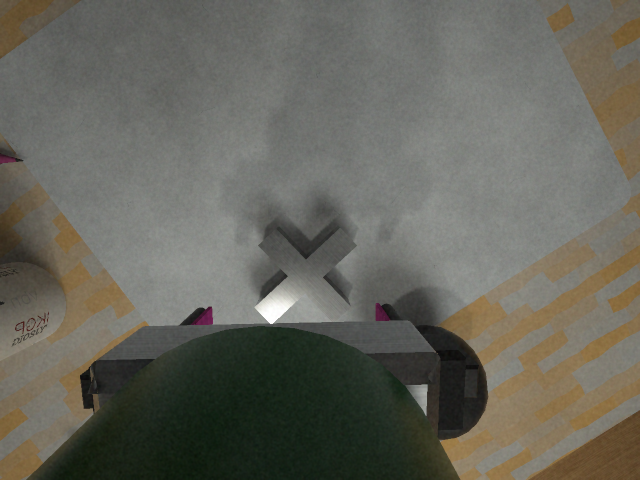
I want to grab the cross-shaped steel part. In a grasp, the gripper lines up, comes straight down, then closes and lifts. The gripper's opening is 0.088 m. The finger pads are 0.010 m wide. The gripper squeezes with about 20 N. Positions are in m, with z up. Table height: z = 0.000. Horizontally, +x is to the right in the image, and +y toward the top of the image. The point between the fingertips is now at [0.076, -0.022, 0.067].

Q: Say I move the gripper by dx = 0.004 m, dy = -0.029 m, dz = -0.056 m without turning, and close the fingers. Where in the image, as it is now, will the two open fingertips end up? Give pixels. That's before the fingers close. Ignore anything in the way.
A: [245, 324] and [364, 322]

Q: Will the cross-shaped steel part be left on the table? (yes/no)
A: yes
